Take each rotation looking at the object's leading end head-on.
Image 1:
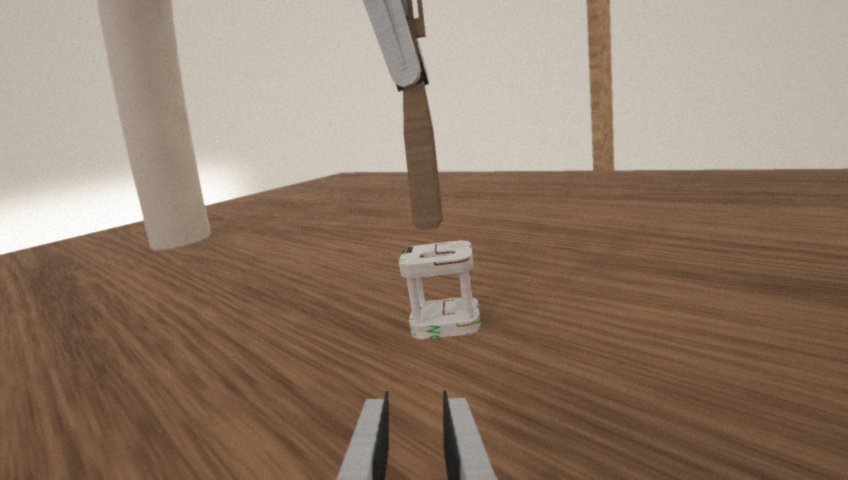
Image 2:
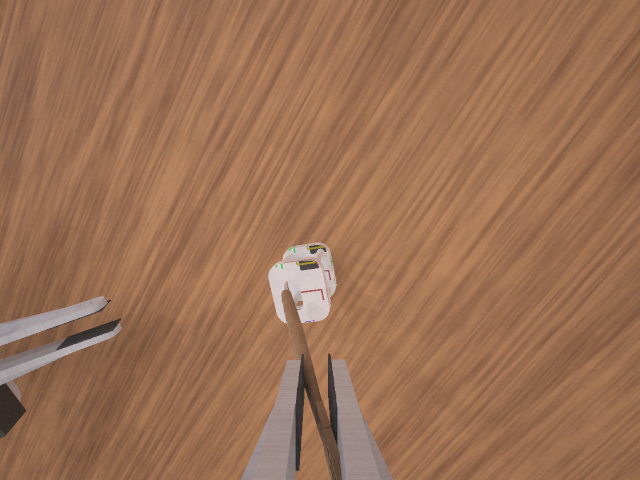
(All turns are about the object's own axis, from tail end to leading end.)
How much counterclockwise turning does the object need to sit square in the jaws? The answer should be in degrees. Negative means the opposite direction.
+9
